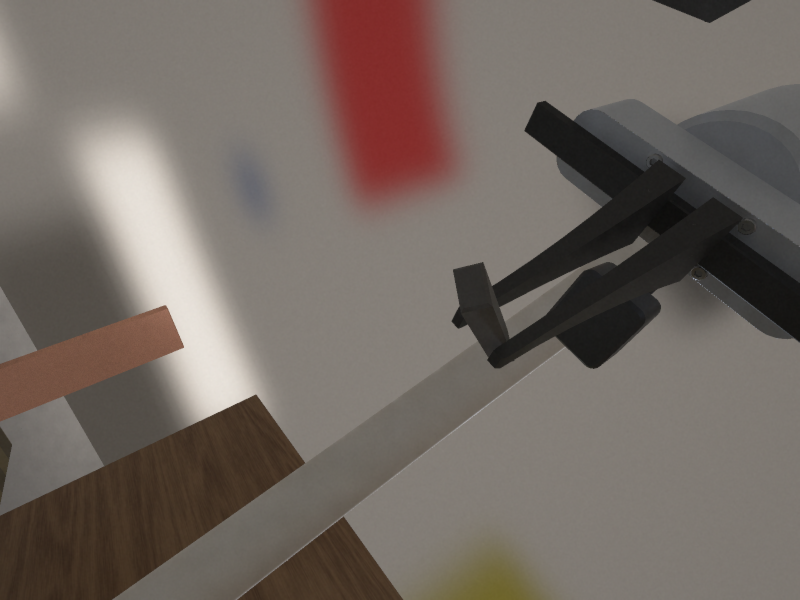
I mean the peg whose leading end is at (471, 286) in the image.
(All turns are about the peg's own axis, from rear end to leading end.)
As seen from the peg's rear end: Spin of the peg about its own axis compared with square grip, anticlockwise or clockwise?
Anticlockwise

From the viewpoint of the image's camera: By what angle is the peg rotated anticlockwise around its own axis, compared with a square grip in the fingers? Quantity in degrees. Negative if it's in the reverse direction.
-31

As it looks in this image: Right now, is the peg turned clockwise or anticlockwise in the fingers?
Clockwise
